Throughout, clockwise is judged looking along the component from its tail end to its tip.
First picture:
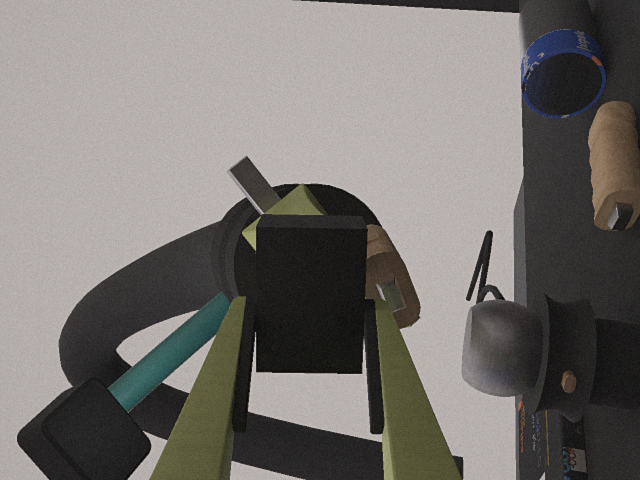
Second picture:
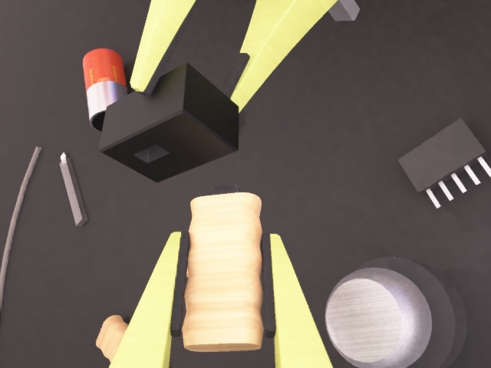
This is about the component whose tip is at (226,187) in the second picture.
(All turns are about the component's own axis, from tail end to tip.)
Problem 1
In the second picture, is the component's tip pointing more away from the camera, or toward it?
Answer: away
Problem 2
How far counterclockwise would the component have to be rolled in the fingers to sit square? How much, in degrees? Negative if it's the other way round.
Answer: -15
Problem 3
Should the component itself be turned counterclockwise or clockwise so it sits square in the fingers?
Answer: clockwise
